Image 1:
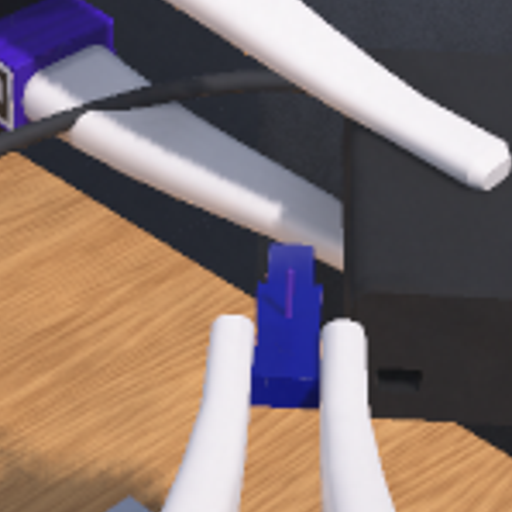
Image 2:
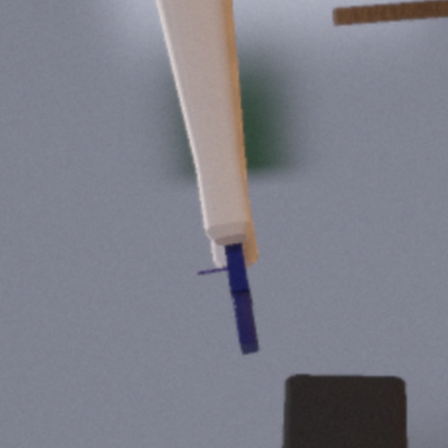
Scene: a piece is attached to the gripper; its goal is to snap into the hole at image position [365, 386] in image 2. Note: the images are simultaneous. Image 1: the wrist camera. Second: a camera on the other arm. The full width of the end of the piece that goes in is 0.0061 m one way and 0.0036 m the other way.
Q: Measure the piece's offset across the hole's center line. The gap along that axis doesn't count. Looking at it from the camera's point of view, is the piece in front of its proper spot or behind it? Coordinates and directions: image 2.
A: front
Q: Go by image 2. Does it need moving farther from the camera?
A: Yes.
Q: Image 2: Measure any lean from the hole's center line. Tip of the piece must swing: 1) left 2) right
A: 1
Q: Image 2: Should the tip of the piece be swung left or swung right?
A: It should be swung left.
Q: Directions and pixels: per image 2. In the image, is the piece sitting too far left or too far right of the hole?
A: Left
